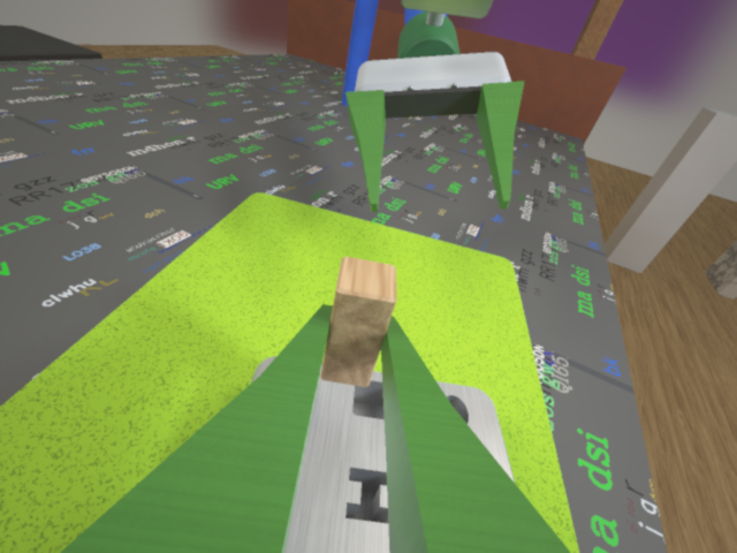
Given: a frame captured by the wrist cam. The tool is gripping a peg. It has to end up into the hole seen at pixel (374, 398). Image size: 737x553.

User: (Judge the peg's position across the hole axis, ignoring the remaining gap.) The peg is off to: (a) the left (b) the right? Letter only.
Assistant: a

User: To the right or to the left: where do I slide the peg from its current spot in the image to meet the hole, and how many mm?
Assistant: To the right, 18 mm

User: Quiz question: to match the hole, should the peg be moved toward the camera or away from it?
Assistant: Away from it
